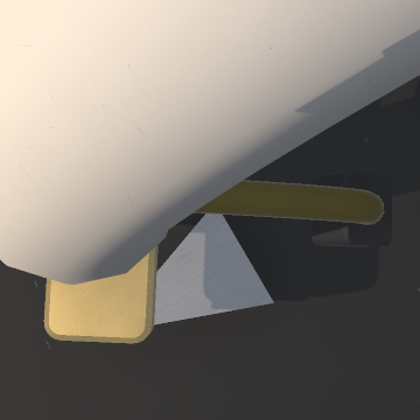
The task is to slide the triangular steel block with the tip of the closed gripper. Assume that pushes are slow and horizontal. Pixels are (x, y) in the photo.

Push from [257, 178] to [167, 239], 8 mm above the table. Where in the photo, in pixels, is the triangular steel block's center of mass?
[198, 279]

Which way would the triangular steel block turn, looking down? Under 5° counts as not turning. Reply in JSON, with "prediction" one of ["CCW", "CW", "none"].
{"prediction": "CCW"}
